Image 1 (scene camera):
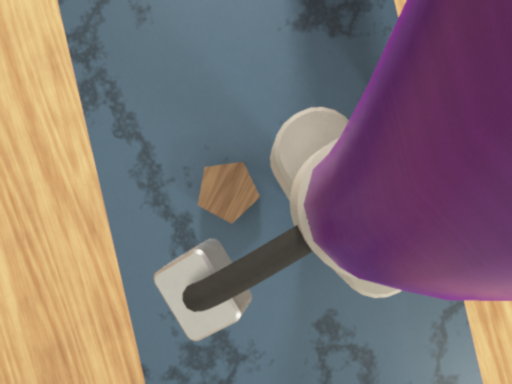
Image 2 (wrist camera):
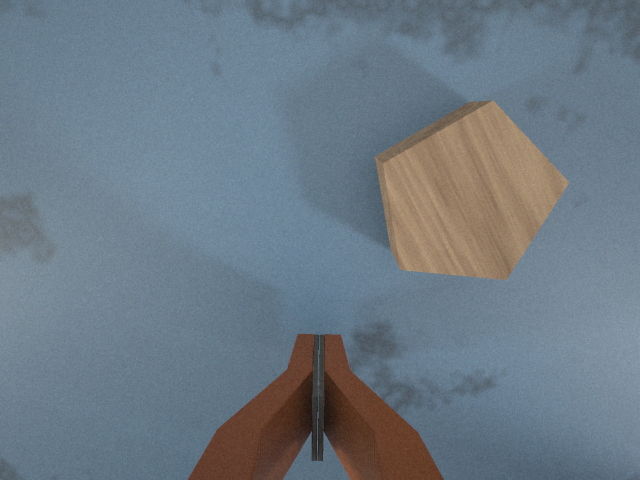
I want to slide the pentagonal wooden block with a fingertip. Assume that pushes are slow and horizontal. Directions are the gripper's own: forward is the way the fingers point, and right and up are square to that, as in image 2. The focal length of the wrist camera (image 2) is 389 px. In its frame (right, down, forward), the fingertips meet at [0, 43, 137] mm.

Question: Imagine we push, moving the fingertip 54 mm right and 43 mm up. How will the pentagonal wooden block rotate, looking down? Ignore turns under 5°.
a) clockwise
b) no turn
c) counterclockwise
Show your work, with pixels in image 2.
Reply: The push goes from [318, 363] to [491, 249].
In image 2, it goes mostly right.
The center of mass is at [459, 196]. Projected to the push's height, it's at [463, 199].
The push's line passes below the center of mass.
Pushing right, below the center of mass, turns it counterclockwise.
Answer: c
